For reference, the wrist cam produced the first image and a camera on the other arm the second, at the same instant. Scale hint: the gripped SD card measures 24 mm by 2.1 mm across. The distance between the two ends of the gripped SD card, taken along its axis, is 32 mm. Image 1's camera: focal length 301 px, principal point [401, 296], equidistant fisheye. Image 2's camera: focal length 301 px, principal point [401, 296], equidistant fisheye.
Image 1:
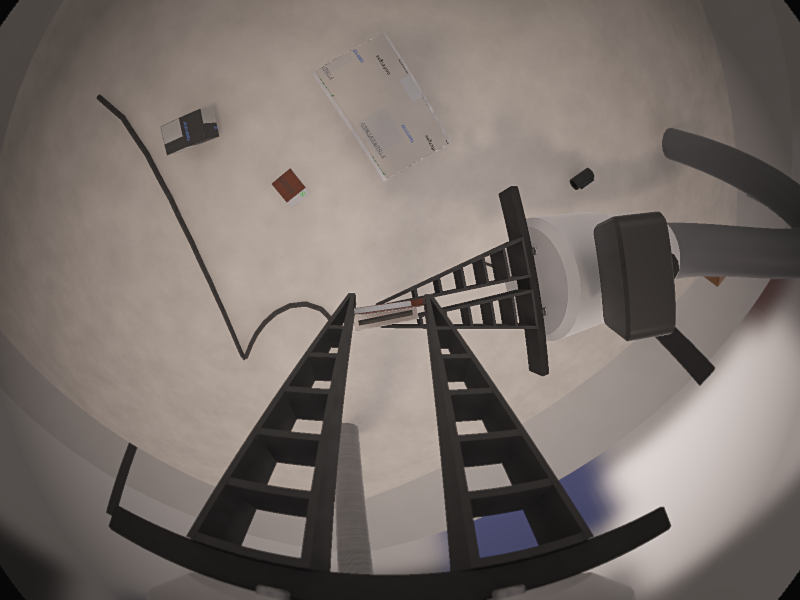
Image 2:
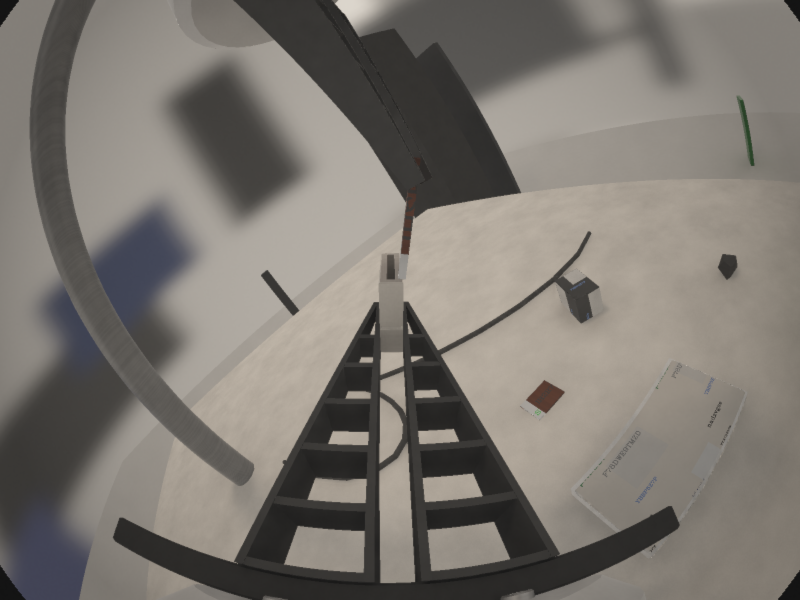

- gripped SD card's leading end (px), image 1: [391, 308]
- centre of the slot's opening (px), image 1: [385, 317]
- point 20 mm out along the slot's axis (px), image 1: [384, 323]
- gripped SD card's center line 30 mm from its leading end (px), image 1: [389, 306]
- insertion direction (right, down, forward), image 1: [-0.04, -0.04, 1.00]
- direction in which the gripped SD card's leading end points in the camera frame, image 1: [-0.01, 0.06, 1.00]
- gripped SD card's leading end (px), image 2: [402, 265]
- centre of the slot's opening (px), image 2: [390, 265]
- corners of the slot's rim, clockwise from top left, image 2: [387, 254], [394, 254], [395, 279], [386, 279]
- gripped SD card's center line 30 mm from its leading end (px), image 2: [414, 166]
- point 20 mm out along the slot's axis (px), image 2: [390, 202]
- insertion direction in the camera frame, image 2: [0.00, 0.91, 0.41]
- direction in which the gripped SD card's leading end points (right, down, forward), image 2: [-0.11, 0.91, 0.41]
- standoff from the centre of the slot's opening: 1.1 mm
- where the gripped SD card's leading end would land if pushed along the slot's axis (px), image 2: [402, 269]
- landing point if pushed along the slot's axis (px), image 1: [391, 308]
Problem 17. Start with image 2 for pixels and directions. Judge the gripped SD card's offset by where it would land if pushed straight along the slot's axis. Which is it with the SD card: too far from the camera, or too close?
Too close to the camera, 3.4 mm.
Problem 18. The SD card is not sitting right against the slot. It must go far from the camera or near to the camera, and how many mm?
Far from the camera, by 3.4 mm.
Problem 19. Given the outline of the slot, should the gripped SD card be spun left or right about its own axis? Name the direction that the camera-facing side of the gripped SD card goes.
right
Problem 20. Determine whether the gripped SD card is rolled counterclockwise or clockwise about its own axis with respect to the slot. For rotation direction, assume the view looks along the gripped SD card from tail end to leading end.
clockwise
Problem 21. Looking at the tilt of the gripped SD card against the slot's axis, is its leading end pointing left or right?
left
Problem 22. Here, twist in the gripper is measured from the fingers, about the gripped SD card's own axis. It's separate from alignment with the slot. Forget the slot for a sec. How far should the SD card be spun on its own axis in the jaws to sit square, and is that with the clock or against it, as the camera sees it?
9 degrees with the clock
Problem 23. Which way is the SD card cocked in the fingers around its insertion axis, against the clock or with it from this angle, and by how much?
Against the clock, 9°
